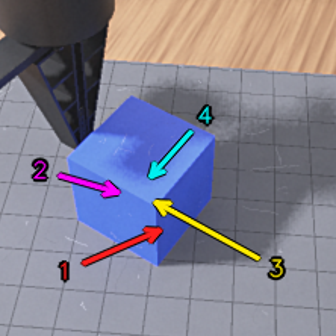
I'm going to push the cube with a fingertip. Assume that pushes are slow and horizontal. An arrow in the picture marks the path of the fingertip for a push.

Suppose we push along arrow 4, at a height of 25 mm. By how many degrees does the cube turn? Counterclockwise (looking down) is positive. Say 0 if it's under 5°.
0
